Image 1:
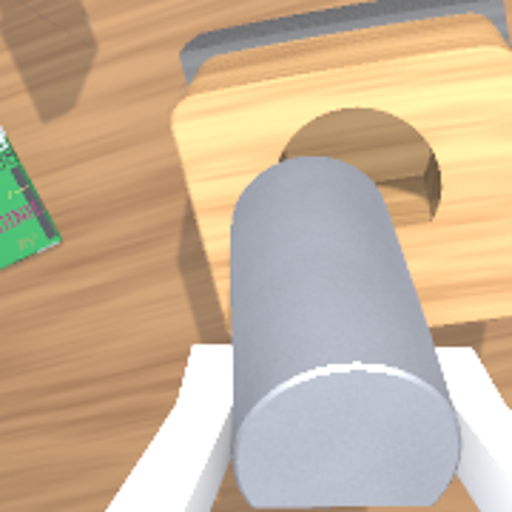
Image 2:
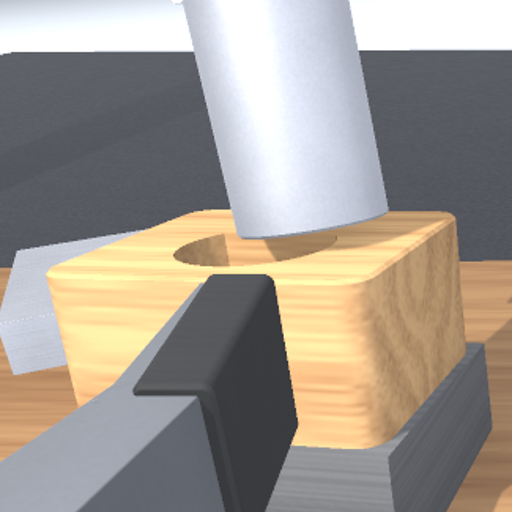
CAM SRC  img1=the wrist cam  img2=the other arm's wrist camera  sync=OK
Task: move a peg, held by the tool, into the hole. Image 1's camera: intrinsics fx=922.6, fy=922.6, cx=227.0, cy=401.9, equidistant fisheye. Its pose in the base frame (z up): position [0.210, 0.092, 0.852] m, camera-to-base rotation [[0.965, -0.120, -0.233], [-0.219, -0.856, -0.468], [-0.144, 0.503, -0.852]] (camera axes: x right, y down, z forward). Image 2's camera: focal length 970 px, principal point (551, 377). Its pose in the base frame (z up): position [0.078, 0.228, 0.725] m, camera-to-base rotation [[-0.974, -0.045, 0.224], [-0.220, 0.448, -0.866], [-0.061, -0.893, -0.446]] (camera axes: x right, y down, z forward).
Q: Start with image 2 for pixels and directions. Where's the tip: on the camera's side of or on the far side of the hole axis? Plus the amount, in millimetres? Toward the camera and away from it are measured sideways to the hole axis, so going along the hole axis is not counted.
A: 0.0 mm
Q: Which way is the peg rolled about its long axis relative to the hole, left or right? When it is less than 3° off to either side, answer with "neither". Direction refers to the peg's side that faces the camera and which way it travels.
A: Left
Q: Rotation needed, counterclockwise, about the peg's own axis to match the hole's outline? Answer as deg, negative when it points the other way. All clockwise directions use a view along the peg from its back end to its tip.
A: +14
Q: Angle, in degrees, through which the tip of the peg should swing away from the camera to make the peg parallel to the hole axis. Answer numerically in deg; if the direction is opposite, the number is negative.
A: +6
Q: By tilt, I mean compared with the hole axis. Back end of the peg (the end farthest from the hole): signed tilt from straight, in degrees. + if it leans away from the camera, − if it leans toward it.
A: 6°
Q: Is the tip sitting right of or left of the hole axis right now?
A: Right
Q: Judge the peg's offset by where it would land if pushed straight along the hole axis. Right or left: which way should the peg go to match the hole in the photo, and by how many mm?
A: Left, 13.6 mm
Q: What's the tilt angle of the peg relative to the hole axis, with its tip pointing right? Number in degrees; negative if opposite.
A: +4
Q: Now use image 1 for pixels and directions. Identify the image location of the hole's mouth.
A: (358, 187)
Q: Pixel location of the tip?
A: (310, 228)
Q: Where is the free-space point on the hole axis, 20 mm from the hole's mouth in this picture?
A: (358, 223)
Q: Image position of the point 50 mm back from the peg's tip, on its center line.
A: (331, 355)
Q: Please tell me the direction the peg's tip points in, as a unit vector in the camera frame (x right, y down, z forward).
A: [0.00, -0.60, 0.80]
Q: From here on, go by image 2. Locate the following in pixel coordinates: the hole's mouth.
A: (256, 245)
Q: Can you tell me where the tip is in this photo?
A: (314, 224)
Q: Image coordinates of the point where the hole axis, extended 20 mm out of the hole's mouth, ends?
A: (243, 158)
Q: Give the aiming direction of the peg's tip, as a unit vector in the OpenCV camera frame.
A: [0.14, 0.95, 0.29]
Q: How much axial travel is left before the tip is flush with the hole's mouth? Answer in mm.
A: 3.5 mm
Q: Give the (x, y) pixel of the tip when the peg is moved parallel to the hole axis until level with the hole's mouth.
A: (316, 239)
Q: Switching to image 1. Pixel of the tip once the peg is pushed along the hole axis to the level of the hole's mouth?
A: (311, 222)
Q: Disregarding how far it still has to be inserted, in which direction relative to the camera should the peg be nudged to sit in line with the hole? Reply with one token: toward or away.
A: toward
